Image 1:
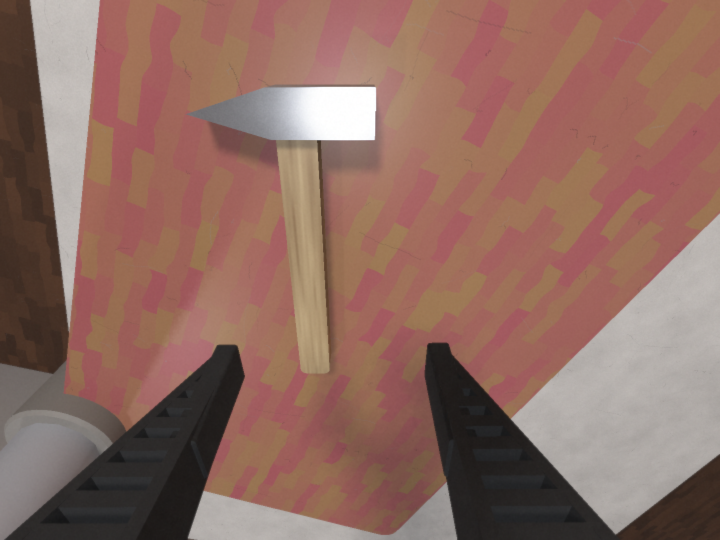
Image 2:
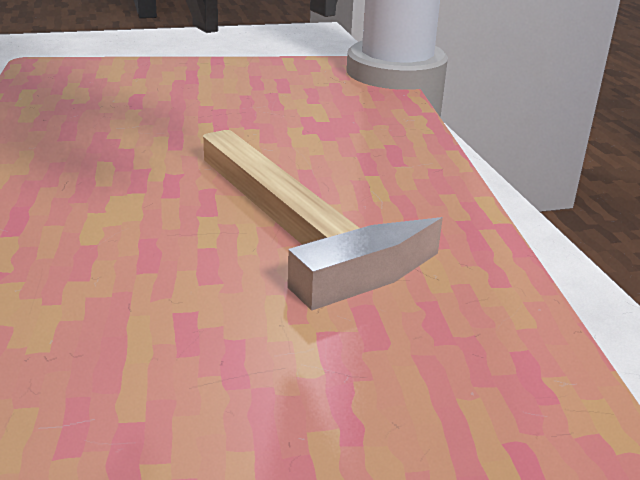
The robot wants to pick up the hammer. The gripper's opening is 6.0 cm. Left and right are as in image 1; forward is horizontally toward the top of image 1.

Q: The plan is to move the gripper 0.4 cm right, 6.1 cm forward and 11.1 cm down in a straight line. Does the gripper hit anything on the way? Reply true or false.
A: true
